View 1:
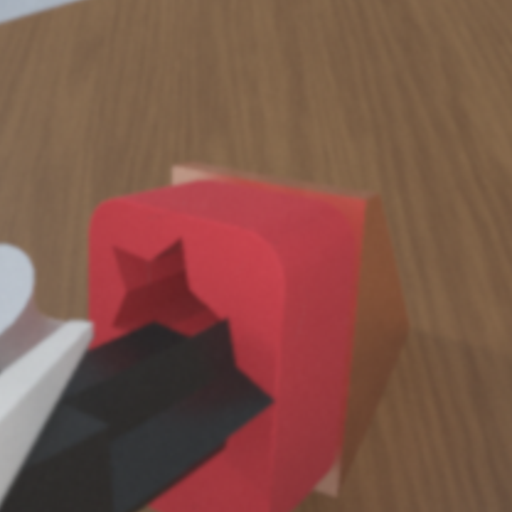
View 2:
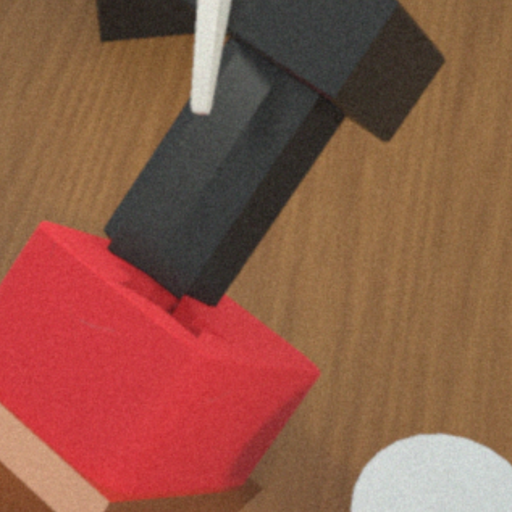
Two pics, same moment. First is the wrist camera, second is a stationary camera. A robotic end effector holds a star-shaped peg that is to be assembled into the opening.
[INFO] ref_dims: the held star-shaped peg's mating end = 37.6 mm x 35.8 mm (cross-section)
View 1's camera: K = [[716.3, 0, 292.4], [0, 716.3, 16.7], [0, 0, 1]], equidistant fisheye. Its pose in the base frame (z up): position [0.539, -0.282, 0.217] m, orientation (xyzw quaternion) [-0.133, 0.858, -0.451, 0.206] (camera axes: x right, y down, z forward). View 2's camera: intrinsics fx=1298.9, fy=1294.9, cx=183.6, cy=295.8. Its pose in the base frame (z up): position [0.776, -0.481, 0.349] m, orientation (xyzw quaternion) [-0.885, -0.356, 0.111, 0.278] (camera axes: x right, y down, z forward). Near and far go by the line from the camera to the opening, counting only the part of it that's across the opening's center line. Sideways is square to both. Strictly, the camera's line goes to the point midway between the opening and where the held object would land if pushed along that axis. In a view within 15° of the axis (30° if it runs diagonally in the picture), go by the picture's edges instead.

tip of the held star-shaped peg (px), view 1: (207, 377)
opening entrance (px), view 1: (159, 303)
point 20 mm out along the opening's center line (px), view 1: (106, 325)
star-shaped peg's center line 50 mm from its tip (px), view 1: (63, 460)
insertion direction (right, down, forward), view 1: [0.47, 0.05, 0.88]
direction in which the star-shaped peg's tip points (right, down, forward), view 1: [0.47, 0.05, 0.88]
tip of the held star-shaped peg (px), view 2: (153, 271)
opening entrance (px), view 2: (169, 304)
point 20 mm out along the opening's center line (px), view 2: (213, 238)
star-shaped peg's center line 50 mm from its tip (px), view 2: (258, 115)
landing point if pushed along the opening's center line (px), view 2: (151, 275)
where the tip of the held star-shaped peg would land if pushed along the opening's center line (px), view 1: (210, 376)
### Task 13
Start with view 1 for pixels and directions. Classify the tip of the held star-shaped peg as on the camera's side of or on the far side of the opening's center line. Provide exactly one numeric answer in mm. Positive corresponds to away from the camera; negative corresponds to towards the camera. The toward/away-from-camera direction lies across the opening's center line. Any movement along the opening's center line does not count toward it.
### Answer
-3.1
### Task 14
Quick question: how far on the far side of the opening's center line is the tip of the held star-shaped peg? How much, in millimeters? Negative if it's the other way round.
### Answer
-3.1
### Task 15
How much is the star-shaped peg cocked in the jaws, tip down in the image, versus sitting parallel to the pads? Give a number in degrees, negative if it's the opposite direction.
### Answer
2
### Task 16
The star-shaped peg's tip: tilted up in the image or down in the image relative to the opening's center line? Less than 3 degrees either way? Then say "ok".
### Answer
ok
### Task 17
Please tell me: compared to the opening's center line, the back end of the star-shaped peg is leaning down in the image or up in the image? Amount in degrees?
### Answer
0 degrees
